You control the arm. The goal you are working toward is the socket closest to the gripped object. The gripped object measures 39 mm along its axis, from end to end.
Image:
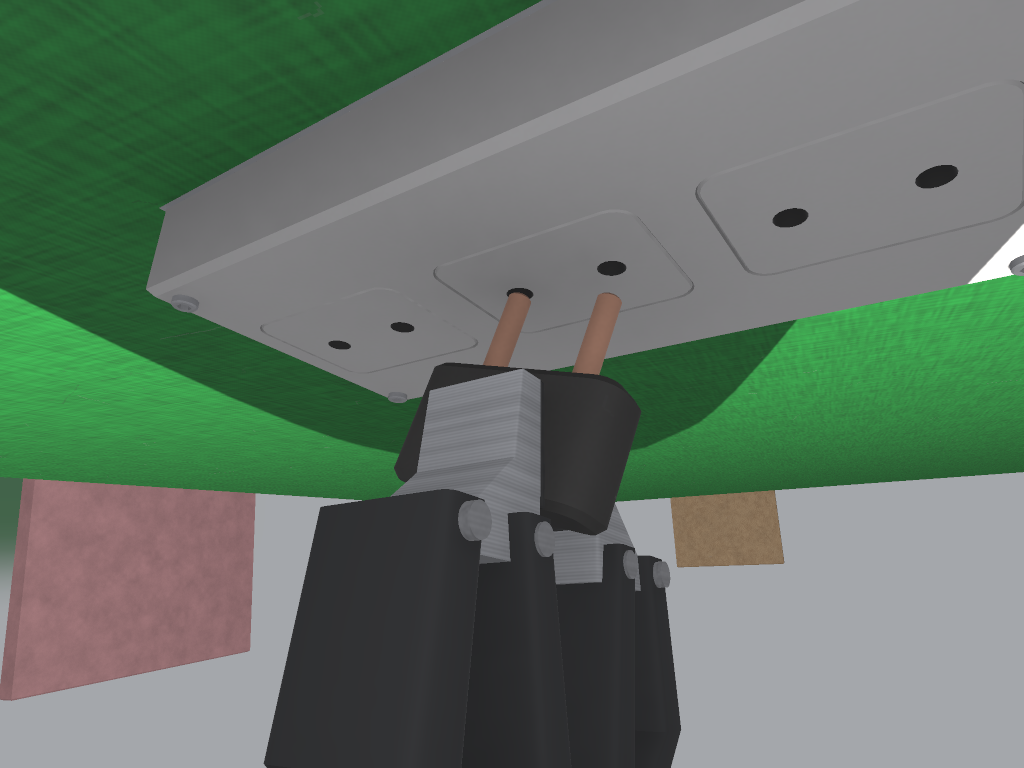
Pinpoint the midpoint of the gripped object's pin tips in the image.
[563, 297]

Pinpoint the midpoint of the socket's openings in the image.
[563, 281]

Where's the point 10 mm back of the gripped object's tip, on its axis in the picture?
[546, 346]

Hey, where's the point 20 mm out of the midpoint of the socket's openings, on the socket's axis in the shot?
[562, 385]

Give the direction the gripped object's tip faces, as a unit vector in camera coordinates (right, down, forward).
[0.32, -0.89, 0.31]

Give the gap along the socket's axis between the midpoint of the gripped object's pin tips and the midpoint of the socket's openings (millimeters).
3.0

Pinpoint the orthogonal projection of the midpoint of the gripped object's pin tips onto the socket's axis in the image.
[563, 296]

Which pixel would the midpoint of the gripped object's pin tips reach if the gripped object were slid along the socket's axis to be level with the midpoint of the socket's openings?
[563, 282]

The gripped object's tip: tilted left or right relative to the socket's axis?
Right

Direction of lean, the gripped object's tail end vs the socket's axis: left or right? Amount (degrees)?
17° left

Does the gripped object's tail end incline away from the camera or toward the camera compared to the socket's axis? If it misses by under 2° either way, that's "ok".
ok

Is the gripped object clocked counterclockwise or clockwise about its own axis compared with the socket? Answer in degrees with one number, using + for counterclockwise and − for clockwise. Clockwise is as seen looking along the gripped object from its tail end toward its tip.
-2

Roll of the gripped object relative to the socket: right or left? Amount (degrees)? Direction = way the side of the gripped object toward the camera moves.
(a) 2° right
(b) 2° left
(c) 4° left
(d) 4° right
a

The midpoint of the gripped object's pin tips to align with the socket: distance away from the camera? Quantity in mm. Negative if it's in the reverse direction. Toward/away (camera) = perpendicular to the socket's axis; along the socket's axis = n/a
-0.2
